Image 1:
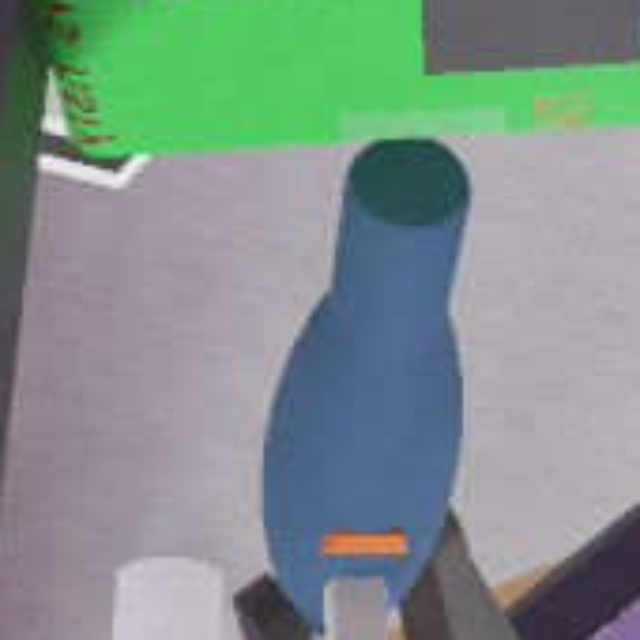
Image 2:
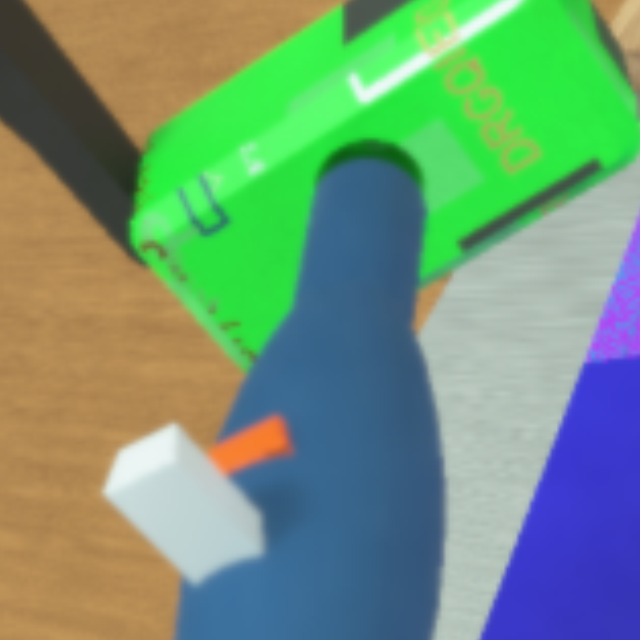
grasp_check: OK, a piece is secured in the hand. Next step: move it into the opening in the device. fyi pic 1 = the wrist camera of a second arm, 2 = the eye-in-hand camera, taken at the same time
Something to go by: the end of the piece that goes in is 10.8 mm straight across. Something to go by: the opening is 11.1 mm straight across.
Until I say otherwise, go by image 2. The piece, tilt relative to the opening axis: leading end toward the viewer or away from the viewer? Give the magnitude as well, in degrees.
Toward, 5°

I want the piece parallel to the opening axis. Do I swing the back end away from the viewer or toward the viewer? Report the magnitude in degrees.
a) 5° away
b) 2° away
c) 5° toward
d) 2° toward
c

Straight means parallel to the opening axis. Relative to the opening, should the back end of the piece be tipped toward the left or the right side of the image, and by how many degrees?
Toward the right side, 6 degrees

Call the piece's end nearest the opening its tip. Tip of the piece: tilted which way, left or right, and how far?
6° to the right

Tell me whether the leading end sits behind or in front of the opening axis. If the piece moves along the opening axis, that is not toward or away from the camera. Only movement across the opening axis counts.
In front

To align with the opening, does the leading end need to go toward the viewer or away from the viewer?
Away
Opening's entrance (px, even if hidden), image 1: [373, 61]
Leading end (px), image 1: [409, 179]
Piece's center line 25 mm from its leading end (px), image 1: [381, 340]
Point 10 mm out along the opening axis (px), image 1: [378, 137]
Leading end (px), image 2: [370, 204]
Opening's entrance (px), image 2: [370, 190]
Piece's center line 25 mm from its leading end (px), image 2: [344, 372]
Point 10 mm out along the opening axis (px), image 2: [371, 241]
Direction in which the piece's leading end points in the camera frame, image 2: [0.09, -0.72, 0.69]
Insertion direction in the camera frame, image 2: [-0.01, -0.66, 0.75]
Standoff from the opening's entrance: 11 mm
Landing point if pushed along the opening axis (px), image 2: [368, 147]
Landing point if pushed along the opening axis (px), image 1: [406, 95]

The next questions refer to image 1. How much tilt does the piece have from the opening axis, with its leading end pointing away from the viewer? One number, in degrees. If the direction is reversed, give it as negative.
-1

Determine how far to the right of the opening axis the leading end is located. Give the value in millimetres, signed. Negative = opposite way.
3
